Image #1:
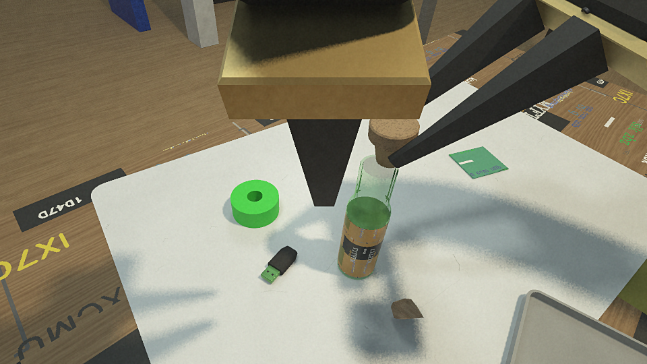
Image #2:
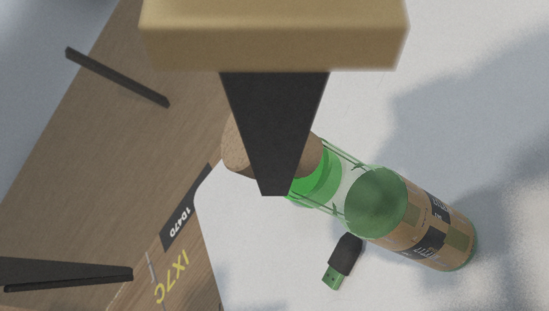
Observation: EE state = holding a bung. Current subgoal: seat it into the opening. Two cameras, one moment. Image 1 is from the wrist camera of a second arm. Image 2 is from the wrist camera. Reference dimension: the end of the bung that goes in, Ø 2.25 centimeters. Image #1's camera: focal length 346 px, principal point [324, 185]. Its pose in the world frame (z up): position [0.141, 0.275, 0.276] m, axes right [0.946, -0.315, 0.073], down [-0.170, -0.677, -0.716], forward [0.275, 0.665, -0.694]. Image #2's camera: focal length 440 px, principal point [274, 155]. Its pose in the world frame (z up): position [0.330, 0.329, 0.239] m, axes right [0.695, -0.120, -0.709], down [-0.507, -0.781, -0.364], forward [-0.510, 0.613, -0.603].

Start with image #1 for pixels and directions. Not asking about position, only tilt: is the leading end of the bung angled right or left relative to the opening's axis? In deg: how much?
Right, 4.5 degrees
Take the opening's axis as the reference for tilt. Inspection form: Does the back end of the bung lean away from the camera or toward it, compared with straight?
The back end leans 2.5° toward the camera.
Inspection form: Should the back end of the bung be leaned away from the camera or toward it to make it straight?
The back end should be leaned 2.5° away from the camera.
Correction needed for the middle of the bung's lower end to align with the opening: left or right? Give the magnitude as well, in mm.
Left, 5.1 mm
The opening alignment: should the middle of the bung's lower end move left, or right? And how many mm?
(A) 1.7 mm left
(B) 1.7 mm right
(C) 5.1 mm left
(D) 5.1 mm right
C
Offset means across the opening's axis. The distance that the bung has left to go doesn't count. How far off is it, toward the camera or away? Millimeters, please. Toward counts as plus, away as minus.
-2.7 mm
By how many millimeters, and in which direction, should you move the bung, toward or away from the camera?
2.7 mm toward the camera
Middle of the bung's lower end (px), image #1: [388, 159]
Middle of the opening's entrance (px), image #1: [379, 166]
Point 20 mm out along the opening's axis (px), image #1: [384, 144]
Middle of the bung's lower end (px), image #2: [307, 156]
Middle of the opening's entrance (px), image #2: [306, 167]
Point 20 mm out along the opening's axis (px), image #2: [271, 149]
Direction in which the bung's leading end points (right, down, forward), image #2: [0.77, 0.33, 0.55]
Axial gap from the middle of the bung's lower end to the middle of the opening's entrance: 6.1 mm
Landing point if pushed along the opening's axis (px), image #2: [317, 161]
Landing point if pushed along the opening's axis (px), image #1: [386, 166]
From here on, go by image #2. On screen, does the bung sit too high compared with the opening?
Yes
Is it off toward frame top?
Yes
